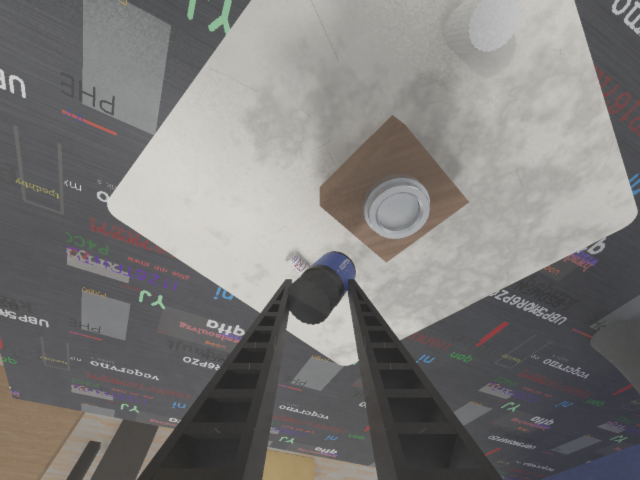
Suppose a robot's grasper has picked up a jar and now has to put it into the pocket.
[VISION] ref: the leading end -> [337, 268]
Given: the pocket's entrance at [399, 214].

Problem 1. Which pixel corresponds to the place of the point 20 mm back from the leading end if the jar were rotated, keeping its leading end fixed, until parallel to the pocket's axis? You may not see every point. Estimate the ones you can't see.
[339, 293]
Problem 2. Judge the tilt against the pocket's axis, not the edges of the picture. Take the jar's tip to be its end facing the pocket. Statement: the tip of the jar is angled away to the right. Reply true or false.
true
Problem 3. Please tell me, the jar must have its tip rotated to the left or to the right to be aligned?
To the left.
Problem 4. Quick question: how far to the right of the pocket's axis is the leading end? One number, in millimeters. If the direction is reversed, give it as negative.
-42.3
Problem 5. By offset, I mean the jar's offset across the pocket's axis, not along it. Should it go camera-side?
Yes.
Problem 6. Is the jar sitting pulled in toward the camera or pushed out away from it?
Pushed out away from the camera, 14.7 mm.
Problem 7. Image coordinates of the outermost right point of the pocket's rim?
[421, 208]
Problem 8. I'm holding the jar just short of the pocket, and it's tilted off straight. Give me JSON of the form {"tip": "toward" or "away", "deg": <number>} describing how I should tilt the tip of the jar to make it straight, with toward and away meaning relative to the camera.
{"tip": "toward", "deg": 23}
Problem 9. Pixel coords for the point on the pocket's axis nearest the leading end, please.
[407, 229]
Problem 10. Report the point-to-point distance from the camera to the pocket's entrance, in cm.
16.5 cm
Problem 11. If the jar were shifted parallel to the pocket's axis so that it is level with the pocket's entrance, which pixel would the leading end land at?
[336, 251]
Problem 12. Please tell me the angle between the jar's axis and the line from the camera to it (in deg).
28
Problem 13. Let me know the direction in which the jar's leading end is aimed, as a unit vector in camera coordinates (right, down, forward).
[0.37, -0.26, 0.89]
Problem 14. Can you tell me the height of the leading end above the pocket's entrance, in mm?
17.2
